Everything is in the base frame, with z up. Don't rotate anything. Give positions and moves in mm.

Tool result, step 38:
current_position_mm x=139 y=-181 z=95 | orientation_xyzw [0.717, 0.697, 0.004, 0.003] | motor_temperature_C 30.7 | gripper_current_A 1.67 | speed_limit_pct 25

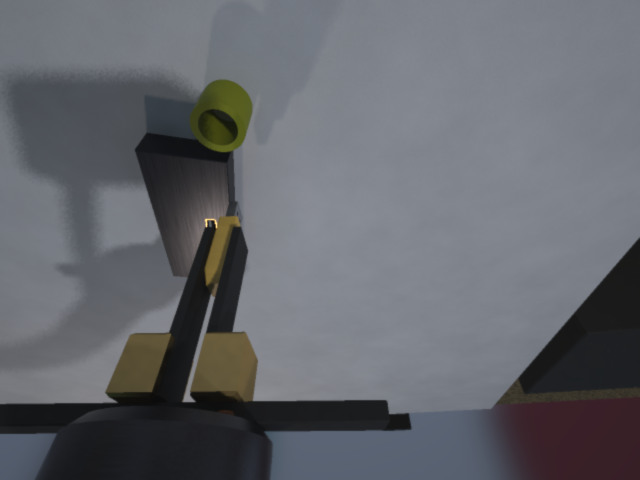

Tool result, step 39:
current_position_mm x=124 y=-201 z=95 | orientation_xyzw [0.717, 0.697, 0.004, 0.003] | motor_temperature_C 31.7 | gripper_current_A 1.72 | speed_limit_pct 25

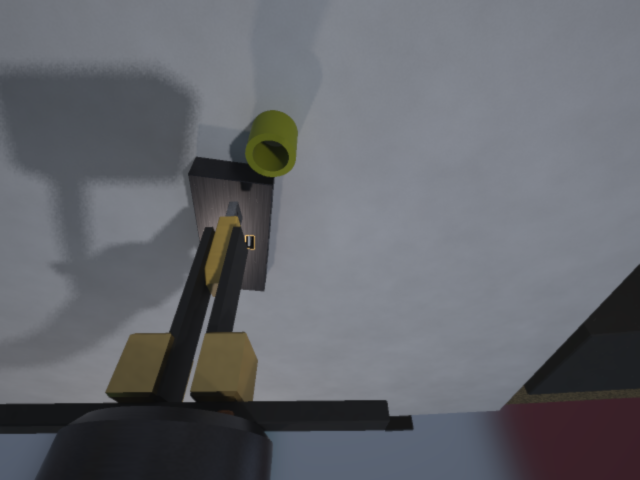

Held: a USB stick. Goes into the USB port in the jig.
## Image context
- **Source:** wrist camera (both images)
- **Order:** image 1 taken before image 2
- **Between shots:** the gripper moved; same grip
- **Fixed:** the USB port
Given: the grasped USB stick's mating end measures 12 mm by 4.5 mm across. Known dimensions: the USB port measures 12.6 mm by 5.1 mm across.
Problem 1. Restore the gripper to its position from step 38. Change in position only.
x=15 y=20 z=0
